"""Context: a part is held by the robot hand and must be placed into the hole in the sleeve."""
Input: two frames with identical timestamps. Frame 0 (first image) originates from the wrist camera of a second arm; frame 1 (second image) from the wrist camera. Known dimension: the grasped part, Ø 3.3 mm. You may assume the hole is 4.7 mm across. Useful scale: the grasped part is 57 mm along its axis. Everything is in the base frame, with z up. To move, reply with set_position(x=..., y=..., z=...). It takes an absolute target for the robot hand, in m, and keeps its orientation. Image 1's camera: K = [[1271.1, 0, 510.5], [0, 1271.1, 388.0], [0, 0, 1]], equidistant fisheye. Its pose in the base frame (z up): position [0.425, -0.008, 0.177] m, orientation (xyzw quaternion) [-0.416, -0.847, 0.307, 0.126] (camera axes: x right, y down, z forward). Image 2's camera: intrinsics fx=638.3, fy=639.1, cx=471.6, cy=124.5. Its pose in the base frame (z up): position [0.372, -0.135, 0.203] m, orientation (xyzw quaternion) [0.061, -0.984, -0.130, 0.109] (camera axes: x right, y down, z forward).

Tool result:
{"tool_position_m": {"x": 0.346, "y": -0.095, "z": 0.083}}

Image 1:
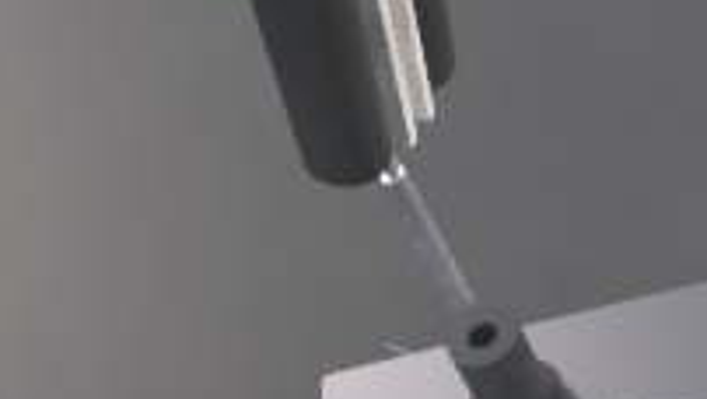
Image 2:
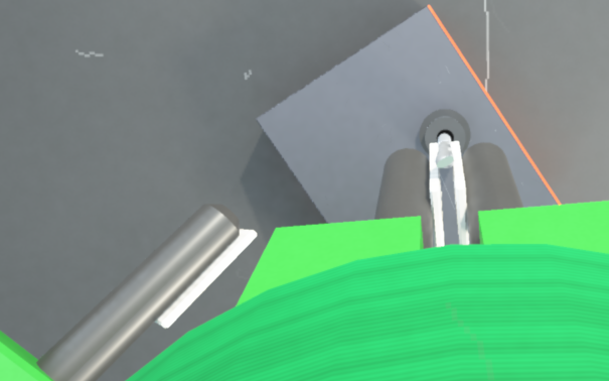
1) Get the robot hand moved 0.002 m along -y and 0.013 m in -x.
set_position(x=0.333, y=-0.097, z=0.083)
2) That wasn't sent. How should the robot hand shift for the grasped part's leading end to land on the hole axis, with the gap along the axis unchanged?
set_position(x=0.346, y=-0.095, z=0.083)
